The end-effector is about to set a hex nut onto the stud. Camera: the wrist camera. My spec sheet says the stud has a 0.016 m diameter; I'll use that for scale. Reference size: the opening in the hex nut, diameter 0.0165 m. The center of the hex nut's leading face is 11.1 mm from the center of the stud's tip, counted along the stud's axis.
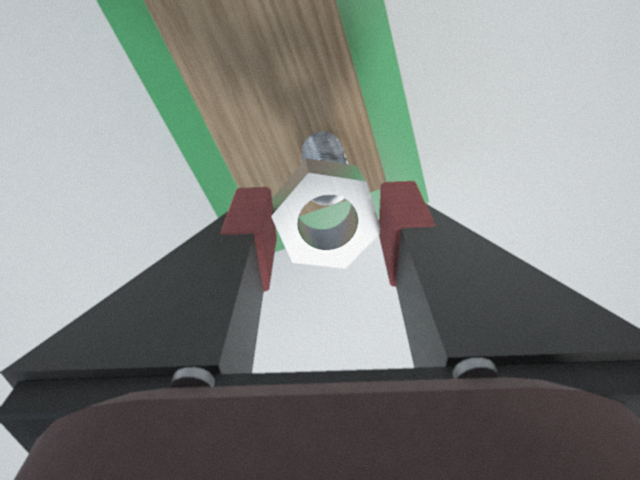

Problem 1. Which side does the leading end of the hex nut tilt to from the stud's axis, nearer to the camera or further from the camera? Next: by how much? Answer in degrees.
Further, 3°

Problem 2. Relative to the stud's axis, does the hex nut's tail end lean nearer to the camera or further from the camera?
Nearer
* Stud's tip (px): (327, 183)
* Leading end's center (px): (323, 203)
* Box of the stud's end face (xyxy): [304, 161, 350, 204]
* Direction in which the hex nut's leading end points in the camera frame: [-0.09, -0.46, 0.88]
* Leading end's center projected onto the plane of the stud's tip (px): (321, 188)
